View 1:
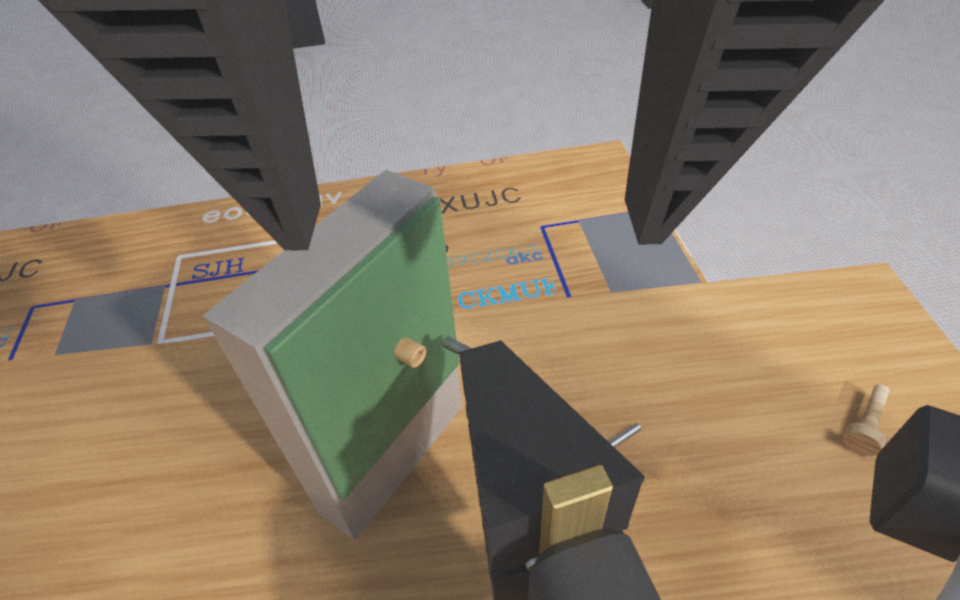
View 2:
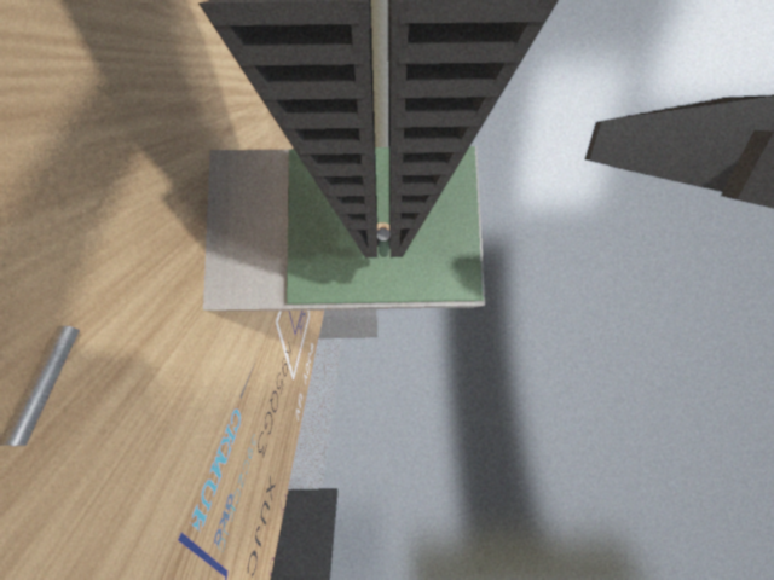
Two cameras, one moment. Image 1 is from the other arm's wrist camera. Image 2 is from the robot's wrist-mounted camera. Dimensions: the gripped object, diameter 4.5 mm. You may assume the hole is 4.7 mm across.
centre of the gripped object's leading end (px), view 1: x=445, y=341
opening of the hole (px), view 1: x=419, y=357
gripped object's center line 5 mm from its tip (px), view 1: x=457, y=347
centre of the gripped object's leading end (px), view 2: x=383, y=252
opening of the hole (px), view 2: x=382, y=231
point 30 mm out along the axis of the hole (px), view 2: x=381, y=207
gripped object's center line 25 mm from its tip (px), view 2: x=383, y=236
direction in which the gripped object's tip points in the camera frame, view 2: [-0.01, 0.11, 0.99]
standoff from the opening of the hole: 4.1 mm
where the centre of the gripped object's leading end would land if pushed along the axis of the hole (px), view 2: x=383, y=254
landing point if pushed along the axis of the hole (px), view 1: x=436, y=336
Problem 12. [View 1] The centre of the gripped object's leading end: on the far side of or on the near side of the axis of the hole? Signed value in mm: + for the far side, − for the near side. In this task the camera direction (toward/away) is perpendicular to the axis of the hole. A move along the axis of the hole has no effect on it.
4.7
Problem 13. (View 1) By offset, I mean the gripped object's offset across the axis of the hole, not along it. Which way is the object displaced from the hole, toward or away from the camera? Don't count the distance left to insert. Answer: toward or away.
away
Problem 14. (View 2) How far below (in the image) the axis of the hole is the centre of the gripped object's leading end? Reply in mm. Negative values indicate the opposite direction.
10.5
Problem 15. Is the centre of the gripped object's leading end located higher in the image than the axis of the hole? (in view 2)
no
